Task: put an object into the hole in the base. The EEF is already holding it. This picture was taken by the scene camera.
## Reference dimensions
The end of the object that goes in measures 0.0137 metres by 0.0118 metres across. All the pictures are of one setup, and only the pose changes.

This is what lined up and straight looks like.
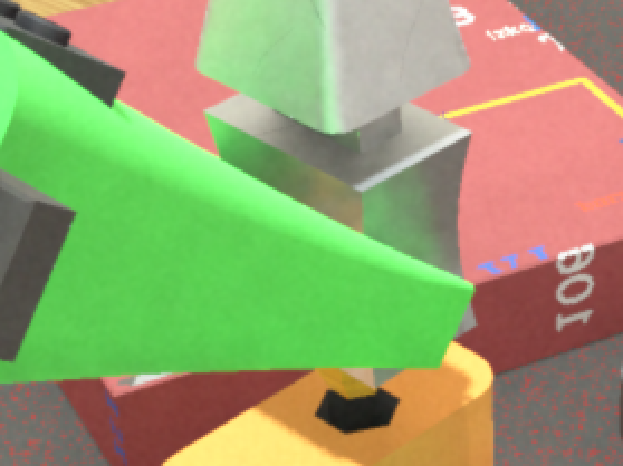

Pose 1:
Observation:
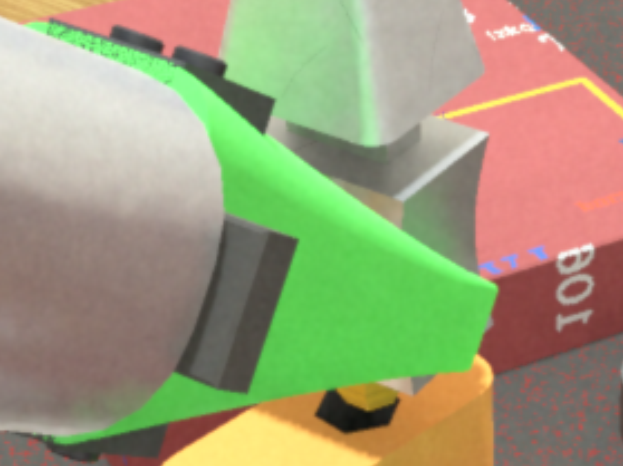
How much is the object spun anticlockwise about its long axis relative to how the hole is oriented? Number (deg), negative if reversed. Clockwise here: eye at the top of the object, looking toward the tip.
10

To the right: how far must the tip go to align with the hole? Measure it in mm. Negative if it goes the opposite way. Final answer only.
-2

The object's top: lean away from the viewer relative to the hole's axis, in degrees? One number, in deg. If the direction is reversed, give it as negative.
0

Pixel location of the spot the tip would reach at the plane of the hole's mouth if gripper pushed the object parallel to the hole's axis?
(372, 408)

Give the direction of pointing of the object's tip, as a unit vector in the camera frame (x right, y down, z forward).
[-0.03, 0.77, 0.63]

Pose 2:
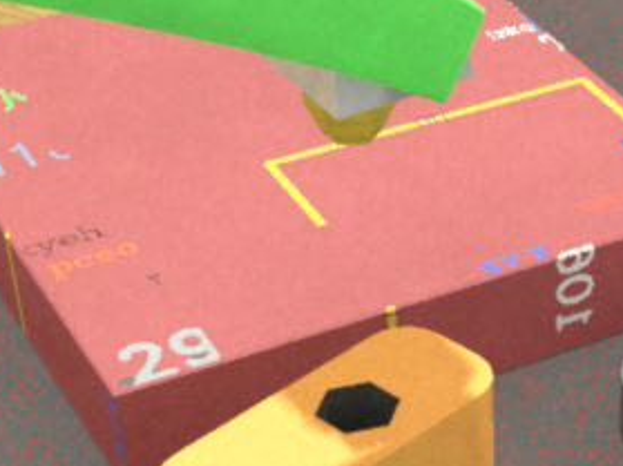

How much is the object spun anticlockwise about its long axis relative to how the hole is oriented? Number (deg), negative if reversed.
-14

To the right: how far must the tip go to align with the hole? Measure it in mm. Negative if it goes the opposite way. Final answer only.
-2

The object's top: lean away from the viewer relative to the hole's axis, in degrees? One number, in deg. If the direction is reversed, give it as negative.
0

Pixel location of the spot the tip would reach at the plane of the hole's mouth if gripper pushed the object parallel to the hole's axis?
(369, 399)

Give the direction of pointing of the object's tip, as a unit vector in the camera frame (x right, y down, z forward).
[-0.03, 0.77, 0.63]

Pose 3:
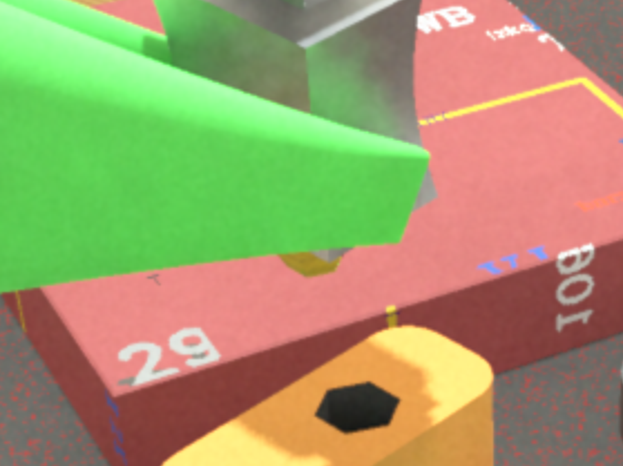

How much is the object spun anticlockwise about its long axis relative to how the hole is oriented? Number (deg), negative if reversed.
0

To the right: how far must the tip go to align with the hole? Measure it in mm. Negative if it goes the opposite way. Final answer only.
5

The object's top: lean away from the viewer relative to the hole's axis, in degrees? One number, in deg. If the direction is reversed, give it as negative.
-2

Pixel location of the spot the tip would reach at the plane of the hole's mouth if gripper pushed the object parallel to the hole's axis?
(327, 407)

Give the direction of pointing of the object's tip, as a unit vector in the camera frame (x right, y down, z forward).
[-0.01, 0.75, 0.66]

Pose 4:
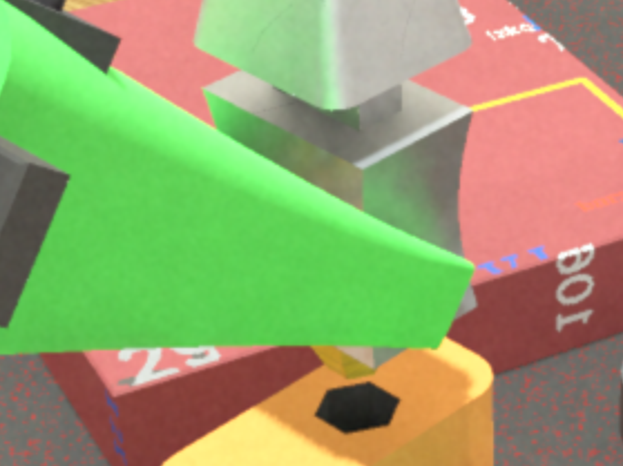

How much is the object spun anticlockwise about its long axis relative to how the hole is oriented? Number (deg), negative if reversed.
0

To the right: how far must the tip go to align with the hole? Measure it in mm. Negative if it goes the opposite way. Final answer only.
0

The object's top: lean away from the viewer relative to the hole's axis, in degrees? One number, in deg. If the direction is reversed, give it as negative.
0

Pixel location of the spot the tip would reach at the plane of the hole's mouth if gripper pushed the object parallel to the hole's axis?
(358, 407)

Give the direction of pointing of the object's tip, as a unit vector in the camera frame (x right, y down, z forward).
[-0.03, 0.77, 0.63]

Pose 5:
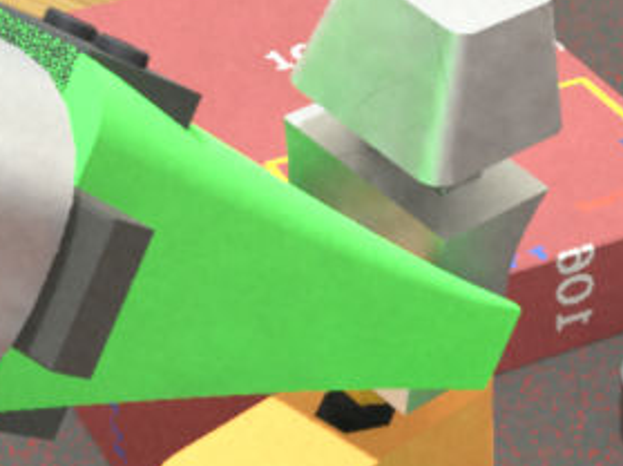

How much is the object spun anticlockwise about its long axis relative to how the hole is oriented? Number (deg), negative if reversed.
0

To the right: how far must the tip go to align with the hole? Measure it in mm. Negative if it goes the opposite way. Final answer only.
-2

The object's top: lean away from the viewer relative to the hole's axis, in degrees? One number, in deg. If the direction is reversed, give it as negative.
-7

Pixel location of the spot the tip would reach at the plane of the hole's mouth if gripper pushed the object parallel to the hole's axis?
(368, 404)

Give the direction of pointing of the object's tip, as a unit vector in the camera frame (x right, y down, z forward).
[-0.24, 0.69, 0.68]

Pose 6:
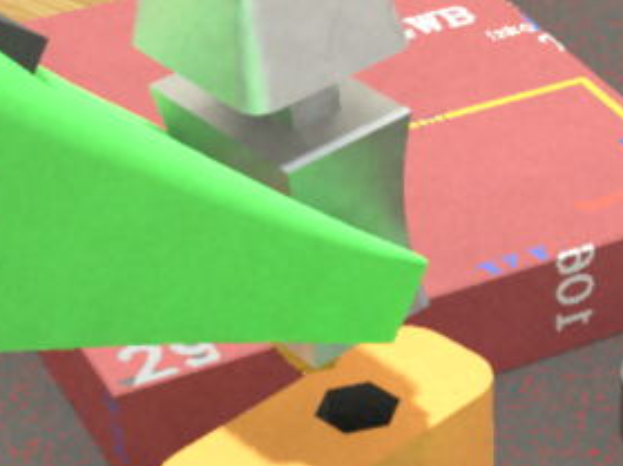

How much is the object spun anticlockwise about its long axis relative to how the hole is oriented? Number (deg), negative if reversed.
-5

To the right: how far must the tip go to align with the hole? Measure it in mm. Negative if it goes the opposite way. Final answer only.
6

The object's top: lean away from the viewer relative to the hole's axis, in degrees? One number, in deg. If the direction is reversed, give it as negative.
-2

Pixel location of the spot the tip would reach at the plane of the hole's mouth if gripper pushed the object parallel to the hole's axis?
(319, 404)

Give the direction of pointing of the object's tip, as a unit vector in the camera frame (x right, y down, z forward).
[0.01, 0.75, 0.66]

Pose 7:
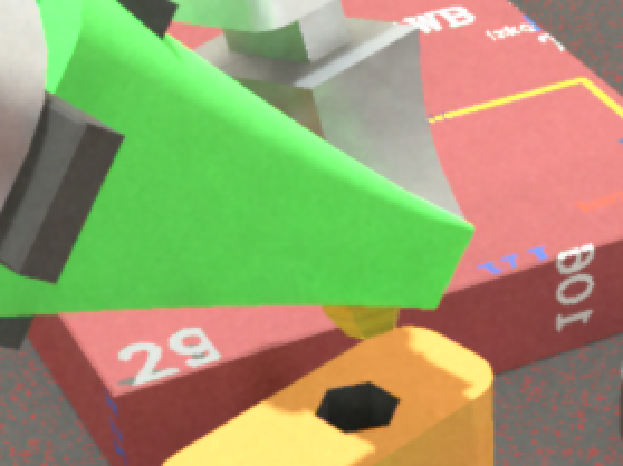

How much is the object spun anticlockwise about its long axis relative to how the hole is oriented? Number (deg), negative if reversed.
1

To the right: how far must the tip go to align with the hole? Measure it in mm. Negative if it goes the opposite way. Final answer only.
-3

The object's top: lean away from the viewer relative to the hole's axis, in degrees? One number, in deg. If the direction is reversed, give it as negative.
8

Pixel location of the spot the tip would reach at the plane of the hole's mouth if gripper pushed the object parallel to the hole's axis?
(377, 394)

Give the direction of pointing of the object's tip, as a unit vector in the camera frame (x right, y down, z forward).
[0.19, 0.83, 0.53]
